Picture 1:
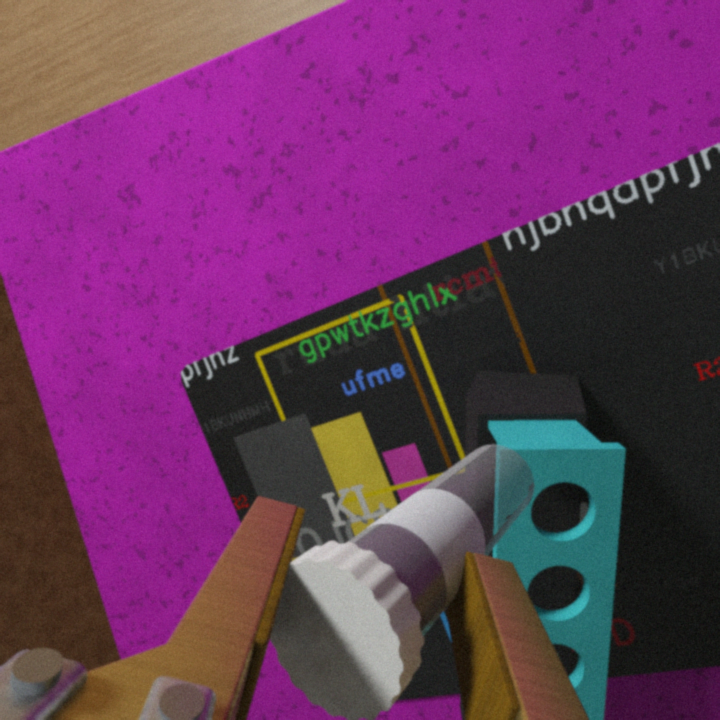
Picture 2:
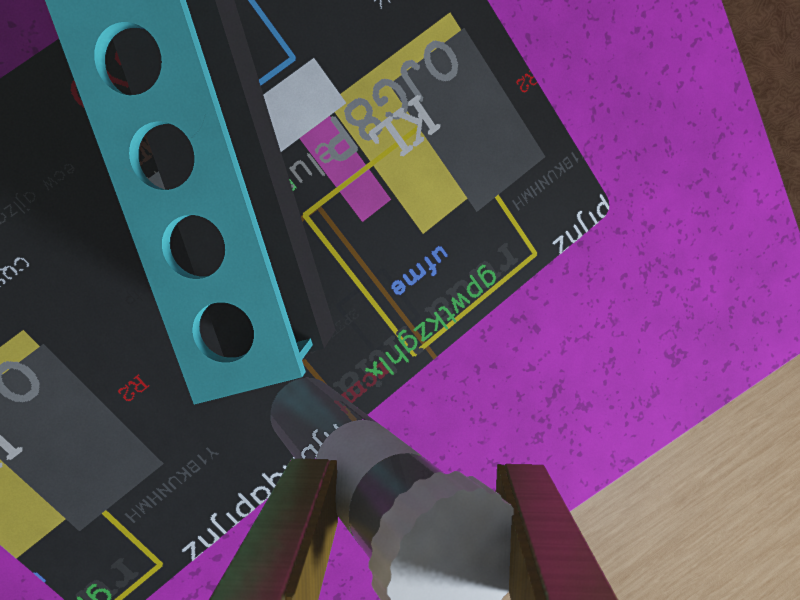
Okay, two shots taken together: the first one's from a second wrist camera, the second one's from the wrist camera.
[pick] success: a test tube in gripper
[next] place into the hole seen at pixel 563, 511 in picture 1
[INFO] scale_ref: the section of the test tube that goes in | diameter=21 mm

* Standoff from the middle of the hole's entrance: 29.5 mm
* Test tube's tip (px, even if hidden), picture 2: [303, 410]
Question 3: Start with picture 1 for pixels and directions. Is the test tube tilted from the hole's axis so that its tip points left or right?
Right
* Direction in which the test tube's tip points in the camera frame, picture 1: [0.52, -0.11, 0.84]
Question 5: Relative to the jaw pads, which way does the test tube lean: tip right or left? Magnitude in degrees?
29 deg right
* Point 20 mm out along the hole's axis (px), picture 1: [583, 541]
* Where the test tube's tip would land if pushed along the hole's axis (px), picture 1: [480, 444]
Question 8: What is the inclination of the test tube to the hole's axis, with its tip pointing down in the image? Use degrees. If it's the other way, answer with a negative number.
3
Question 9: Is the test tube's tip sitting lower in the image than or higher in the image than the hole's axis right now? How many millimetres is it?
24.7 mm higher
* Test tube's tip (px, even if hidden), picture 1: [498, 479]
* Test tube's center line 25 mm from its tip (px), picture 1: [468, 508]
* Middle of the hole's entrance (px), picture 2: [223, 332]
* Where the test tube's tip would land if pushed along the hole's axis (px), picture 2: [321, 377]
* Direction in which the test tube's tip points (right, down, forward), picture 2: [-0.46, -0.11, 0.88]
